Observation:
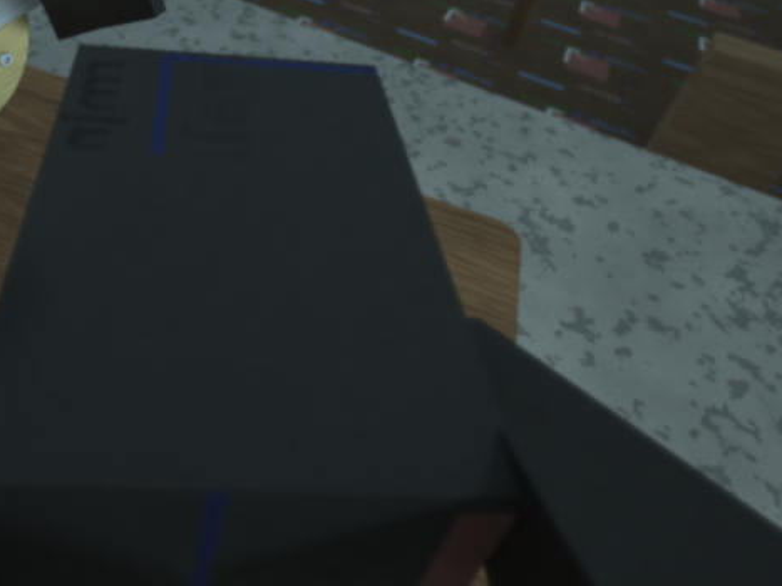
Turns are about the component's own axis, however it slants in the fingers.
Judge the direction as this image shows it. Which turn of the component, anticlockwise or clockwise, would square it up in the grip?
Anticlockwise
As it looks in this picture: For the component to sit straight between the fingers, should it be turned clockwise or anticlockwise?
Anticlockwise
